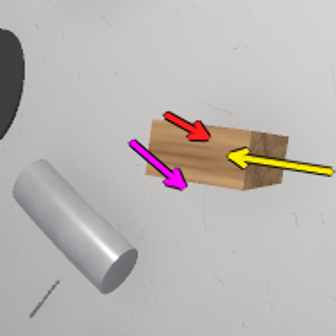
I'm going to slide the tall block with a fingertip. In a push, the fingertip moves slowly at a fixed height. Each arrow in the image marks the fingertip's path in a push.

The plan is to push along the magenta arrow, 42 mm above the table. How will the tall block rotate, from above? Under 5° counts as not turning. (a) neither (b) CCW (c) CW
b
